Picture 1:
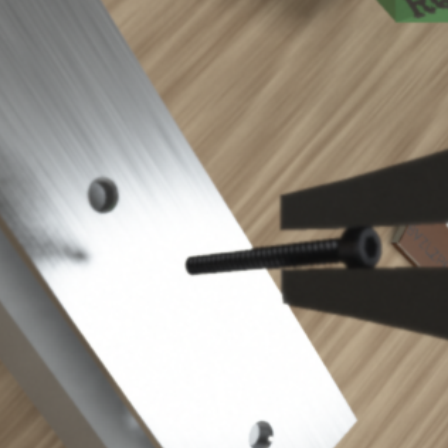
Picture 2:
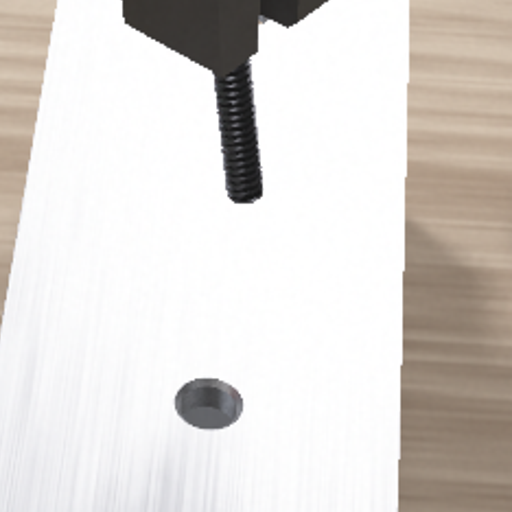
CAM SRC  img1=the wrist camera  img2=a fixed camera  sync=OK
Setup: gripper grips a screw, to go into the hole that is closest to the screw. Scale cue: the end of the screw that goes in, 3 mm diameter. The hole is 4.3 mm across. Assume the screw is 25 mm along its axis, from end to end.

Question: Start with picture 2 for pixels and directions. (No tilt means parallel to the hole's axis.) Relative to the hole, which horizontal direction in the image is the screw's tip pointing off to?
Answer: Right
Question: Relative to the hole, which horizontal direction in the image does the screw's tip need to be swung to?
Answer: Left
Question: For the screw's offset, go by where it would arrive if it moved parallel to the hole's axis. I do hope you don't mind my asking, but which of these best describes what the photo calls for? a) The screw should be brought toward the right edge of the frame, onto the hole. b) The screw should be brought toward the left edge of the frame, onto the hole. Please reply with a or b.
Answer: b
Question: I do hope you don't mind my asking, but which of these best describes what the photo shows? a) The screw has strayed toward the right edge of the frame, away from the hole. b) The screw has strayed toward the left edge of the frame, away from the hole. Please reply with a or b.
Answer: a
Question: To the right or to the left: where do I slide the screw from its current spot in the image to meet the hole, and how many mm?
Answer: To the left, 1.0 mm
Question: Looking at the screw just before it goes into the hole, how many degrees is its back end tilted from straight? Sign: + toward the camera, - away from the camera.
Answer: -2°
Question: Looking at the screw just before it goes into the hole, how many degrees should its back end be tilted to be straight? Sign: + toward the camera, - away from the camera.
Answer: +2°
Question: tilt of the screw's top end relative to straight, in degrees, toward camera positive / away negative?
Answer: -2°
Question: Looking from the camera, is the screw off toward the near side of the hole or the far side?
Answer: Far side
